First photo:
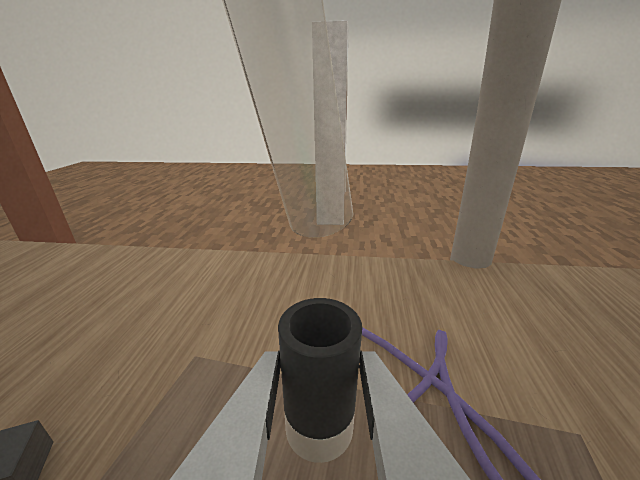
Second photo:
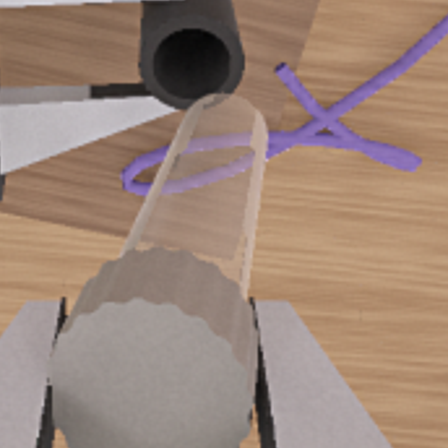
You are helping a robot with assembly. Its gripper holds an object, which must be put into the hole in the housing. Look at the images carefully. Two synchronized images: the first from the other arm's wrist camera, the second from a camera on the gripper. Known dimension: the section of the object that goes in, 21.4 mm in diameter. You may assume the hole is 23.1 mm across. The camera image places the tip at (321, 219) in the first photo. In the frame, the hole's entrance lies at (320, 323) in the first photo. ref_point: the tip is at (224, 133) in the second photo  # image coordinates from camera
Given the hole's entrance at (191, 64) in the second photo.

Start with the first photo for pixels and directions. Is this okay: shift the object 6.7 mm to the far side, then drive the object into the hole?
No. That move goes the wrong way. Swing the object's tail end 10.8° right and 10.3° to the far side, pivoting on its tip. Move the object 6.7 mm to the near side. Then slide it straight in.
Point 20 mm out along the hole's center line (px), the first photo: (320, 278)
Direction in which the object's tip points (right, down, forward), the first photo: [0.18, 0.78, 0.60]
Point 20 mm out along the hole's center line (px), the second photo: (194, 96)
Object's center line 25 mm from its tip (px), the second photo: (213, 172)
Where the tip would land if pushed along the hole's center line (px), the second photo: (214, 65)
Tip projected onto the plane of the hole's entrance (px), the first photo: (320, 311)
